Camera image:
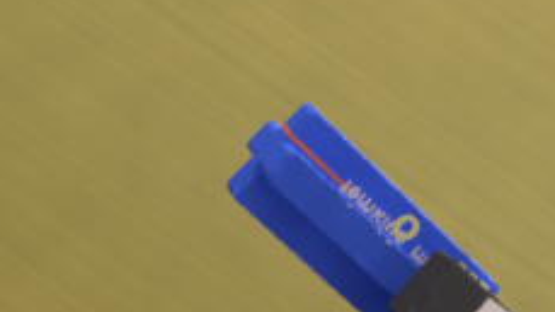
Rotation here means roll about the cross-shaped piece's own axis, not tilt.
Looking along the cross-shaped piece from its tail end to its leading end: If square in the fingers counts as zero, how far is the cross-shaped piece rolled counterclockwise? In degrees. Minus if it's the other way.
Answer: 8
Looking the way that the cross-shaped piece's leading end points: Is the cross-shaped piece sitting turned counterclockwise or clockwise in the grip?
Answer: Counterclockwise
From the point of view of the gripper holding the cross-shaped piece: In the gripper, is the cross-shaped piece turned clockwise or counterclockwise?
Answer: Counterclockwise
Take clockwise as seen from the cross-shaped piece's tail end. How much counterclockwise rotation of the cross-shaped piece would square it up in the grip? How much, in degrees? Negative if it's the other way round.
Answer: -8
